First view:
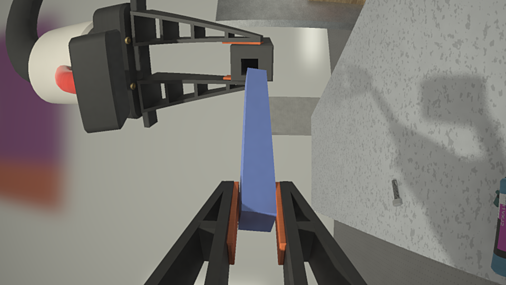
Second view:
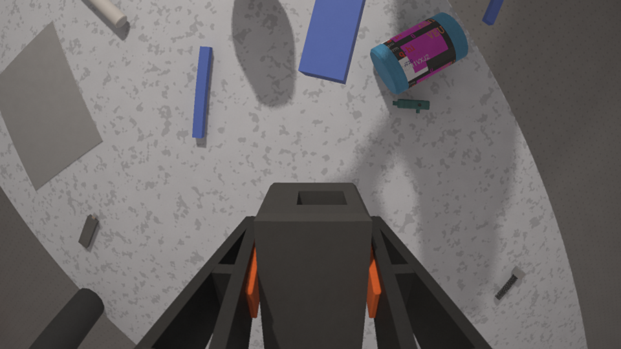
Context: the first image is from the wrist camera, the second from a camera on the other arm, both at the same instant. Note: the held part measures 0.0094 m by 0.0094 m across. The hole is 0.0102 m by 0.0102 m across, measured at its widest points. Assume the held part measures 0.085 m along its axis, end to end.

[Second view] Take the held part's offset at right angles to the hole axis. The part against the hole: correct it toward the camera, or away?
toward the camera
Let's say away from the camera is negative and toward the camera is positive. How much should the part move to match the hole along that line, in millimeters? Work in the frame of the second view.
+4 mm
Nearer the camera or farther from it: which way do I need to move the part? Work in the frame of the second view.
Nearer the camera.
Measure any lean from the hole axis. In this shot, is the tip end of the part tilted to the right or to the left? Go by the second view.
It's tilted to the left.
